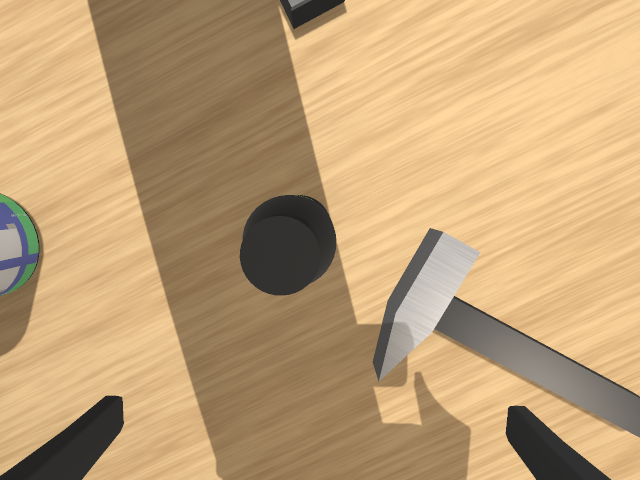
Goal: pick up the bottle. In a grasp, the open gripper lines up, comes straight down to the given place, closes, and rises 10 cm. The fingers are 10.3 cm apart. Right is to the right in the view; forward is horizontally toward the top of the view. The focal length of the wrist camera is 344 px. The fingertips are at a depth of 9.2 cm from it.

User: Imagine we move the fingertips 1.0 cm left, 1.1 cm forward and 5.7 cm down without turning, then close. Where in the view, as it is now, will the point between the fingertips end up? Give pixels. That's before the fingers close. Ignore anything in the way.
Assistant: [292, 308]

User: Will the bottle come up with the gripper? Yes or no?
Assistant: No

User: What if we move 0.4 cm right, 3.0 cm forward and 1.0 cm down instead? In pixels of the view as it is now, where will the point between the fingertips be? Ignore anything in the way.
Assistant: [328, 295]

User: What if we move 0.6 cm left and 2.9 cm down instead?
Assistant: [300, 362]

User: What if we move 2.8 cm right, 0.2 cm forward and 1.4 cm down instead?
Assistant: [407, 379]
